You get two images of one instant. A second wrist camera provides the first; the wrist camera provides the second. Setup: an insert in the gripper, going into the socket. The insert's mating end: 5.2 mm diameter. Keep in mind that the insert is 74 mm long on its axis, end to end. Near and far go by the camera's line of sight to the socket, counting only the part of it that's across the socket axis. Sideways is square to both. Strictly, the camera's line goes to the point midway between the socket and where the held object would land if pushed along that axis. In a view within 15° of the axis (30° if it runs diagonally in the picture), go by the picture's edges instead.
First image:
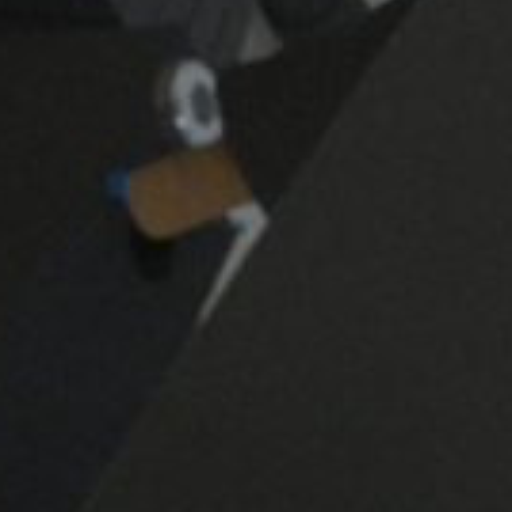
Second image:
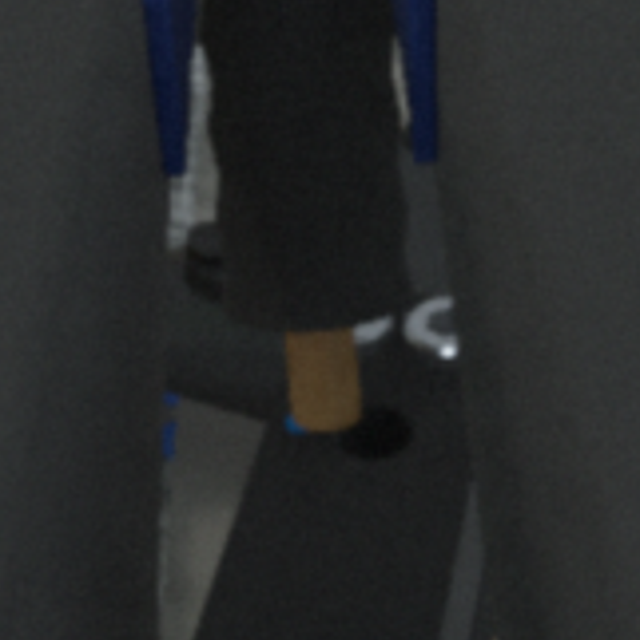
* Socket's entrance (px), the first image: [151, 243]
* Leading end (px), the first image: [141, 206]
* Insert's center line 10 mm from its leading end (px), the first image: [265, 158]
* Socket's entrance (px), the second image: [374, 432]
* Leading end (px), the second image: [326, 417]
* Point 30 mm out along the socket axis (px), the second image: [360, 115]
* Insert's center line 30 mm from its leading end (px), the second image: [298, 36]
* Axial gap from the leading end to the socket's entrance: 1 mm
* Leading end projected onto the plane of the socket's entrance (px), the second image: [327, 427]
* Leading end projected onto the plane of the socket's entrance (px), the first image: [129, 207]
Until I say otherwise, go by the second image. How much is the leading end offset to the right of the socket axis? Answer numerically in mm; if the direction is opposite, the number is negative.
-3
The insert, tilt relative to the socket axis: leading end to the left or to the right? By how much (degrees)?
Right, 1 deg
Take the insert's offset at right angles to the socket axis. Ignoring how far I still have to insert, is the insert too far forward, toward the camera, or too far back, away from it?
It's too far back.
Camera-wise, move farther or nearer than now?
Nearer
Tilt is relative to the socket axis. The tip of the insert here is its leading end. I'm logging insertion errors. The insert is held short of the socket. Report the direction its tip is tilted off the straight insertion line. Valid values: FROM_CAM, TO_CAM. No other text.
TO_CAM
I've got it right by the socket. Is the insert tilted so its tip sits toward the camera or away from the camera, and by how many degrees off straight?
Tip toward the camera, 21°
